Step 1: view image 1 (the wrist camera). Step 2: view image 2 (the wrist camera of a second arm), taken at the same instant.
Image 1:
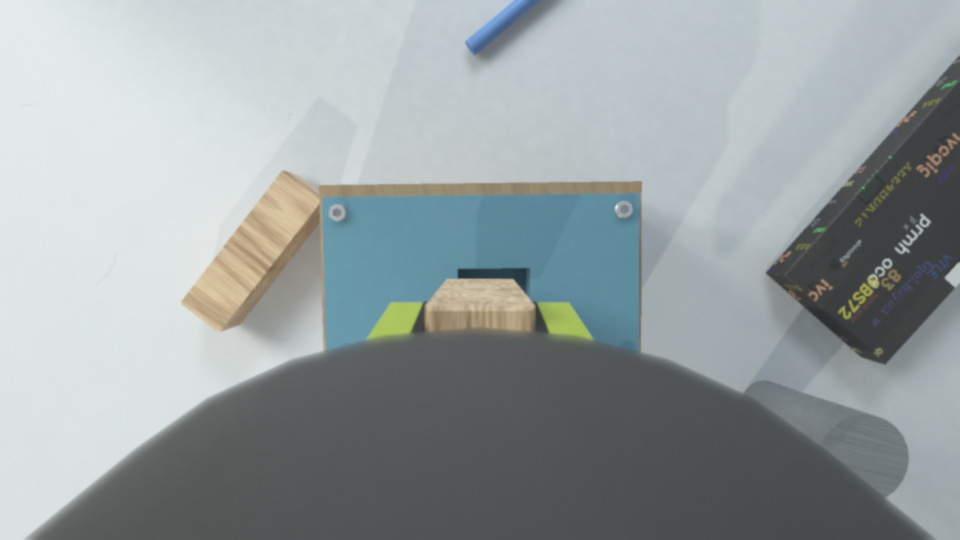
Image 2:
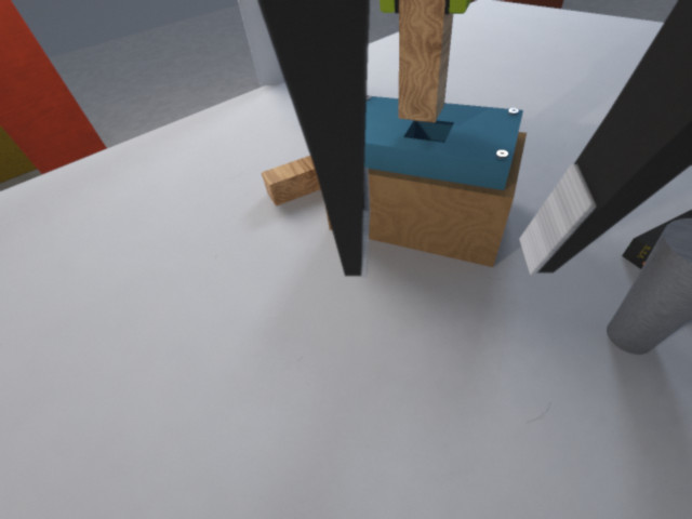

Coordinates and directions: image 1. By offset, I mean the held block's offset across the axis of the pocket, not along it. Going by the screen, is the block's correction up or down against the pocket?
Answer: The correction is up on the screen.
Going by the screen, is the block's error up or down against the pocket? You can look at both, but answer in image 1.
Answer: The error is down on the screen.
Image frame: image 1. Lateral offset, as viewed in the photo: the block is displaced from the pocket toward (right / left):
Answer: Left
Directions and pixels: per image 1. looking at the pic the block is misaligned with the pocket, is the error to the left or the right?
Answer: to the left
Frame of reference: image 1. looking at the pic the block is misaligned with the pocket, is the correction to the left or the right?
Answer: to the right
